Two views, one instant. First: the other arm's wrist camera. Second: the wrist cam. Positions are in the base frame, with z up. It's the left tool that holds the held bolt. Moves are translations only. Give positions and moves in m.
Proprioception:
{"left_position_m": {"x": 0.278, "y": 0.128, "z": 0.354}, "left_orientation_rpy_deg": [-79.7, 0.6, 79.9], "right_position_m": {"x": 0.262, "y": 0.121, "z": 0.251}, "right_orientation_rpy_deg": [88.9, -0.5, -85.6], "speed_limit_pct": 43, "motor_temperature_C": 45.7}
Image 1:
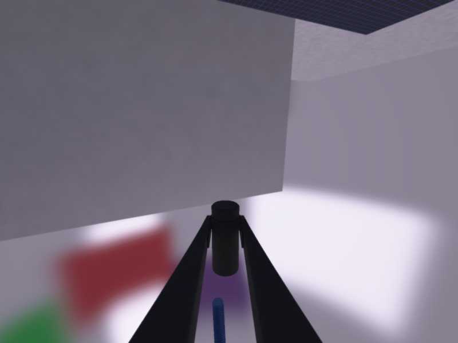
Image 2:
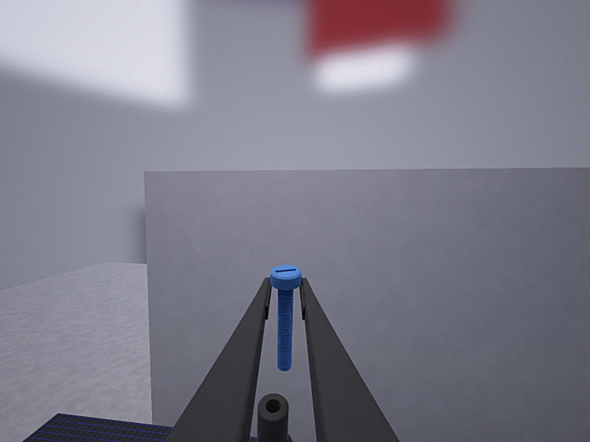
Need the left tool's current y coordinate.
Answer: 0.128
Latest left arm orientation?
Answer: [-79.7, 0.6, 79.9]
